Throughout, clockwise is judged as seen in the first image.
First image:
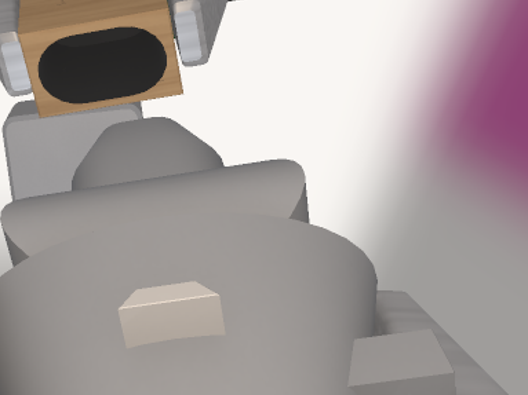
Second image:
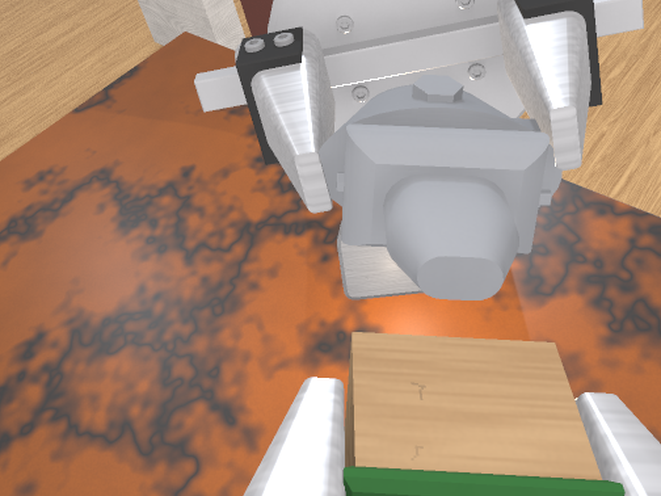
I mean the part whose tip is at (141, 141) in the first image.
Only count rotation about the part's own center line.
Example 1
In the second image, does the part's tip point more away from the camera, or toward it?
Toward

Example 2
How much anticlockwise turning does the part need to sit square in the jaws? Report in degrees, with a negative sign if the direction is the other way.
-14
